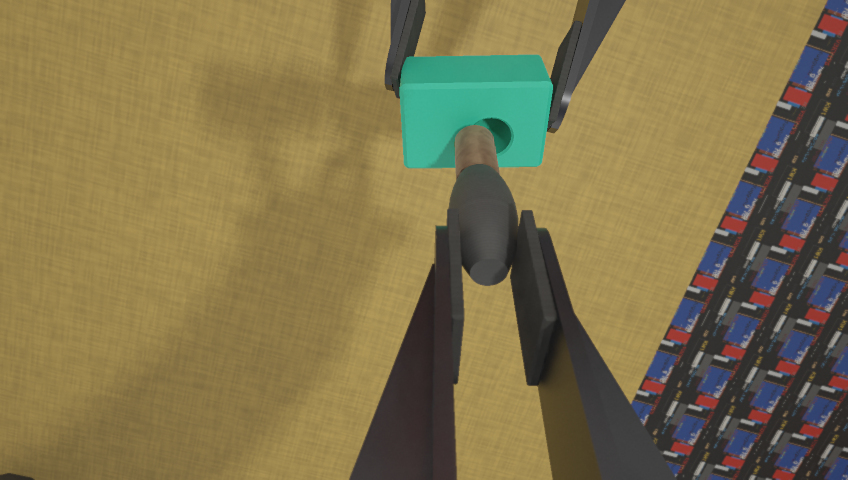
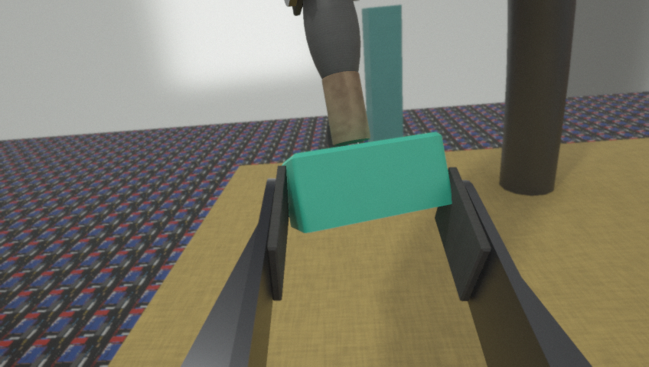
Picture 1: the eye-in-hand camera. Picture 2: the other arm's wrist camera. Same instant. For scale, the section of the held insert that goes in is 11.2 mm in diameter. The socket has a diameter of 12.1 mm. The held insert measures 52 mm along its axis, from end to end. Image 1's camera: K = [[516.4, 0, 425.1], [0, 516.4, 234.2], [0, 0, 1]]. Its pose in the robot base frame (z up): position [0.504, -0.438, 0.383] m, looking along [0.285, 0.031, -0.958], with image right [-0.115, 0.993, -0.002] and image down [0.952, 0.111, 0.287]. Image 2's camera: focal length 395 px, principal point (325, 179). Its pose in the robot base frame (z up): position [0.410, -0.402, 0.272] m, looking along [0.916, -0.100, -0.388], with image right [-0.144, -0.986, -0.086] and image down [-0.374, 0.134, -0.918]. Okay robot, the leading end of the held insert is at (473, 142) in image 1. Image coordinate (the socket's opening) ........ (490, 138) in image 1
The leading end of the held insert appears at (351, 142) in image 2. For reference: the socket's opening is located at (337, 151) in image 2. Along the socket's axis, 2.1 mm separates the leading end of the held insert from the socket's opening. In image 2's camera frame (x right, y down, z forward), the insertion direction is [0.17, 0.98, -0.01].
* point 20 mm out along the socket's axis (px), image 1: (496, 178)
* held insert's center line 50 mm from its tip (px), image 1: (488, 266)
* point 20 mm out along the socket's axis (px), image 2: (325, 84)
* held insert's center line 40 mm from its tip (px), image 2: (328, 8)
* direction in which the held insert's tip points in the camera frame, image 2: [0.17, 0.98, -0.01]
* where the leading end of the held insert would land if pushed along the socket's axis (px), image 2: (353, 149)
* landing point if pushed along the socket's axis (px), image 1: (473, 138)
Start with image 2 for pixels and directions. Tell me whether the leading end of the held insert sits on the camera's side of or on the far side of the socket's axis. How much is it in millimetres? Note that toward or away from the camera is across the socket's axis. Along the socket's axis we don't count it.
far side, 1.2 mm
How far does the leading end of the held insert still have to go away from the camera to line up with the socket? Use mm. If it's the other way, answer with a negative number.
-1.2
